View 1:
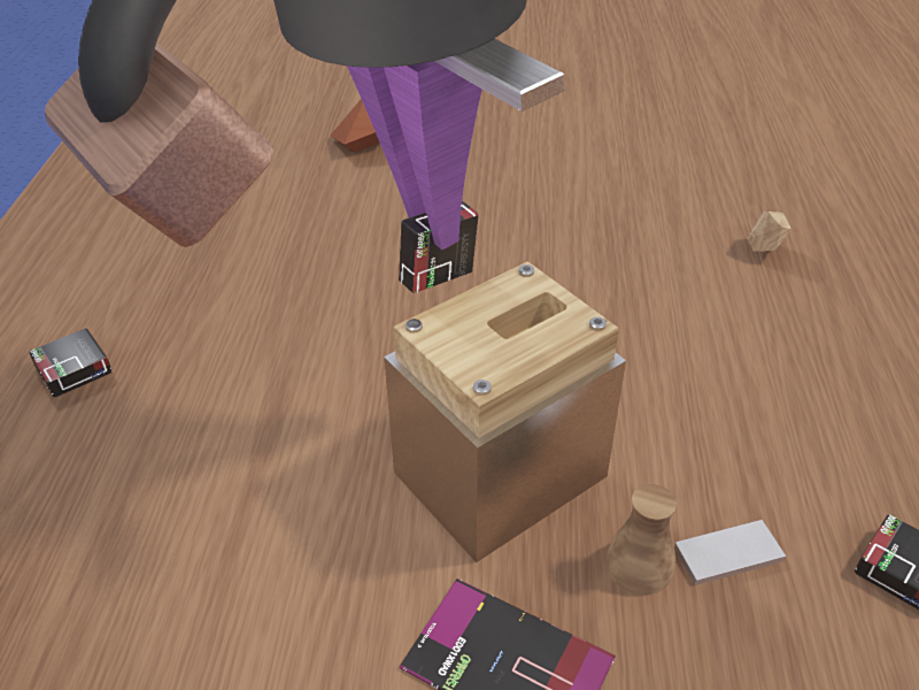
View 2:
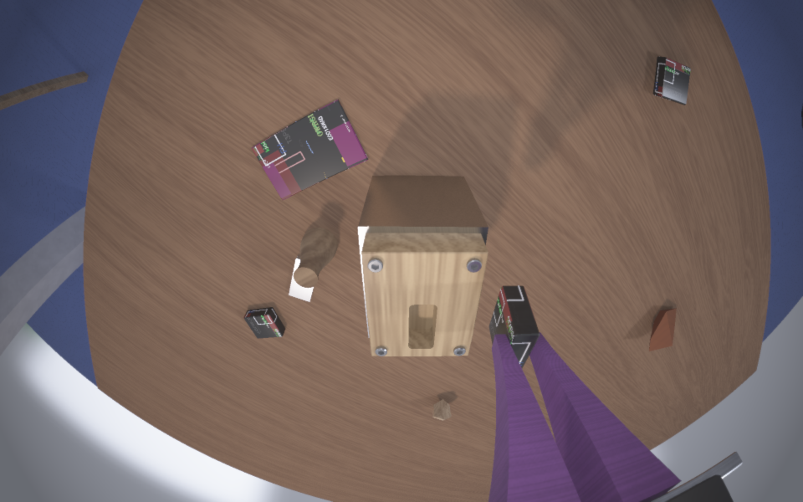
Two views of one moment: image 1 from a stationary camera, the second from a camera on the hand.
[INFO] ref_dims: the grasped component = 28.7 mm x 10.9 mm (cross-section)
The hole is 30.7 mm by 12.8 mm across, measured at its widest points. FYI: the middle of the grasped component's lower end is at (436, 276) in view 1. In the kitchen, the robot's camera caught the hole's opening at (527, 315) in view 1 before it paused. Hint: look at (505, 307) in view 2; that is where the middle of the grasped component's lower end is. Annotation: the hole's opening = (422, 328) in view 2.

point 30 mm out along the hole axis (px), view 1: (531, 249)
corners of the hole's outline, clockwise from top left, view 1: (484, 322), (547, 290), (569, 307), (506, 341)
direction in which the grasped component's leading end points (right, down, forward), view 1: [-0.08, 0.77, 0.64]
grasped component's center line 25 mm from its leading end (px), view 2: (516, 352)
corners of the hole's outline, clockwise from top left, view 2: (409, 304), (437, 304), (433, 348), (408, 349)
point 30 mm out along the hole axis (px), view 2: (424, 380)
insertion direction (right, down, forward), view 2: [0.01, -0.54, 0.84]
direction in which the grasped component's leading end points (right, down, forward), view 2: [0.03, -0.61, 0.79]
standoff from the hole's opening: 1.5 mm
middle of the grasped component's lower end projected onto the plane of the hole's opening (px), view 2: (504, 305)
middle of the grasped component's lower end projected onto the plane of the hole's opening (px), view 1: (436, 279)

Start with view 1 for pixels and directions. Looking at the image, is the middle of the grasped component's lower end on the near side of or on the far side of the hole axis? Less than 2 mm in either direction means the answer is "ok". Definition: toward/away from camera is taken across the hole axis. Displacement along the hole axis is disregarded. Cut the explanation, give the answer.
far side

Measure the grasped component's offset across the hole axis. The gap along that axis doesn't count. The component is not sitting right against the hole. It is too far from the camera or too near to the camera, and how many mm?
Too far from the camera, by 20.7 mm.

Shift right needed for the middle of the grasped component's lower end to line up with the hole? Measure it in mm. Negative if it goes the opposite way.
+34.7

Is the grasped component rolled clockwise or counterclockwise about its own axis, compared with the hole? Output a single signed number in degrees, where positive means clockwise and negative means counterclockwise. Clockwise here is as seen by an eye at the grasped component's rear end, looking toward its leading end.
+1

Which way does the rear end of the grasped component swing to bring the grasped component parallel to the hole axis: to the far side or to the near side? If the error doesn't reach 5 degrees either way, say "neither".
neither

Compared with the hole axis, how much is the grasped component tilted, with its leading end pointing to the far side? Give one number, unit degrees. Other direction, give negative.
-3

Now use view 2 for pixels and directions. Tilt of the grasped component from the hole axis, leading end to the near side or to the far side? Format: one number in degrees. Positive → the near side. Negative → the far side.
+5

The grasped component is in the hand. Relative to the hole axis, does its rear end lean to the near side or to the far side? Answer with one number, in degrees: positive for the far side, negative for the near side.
+5
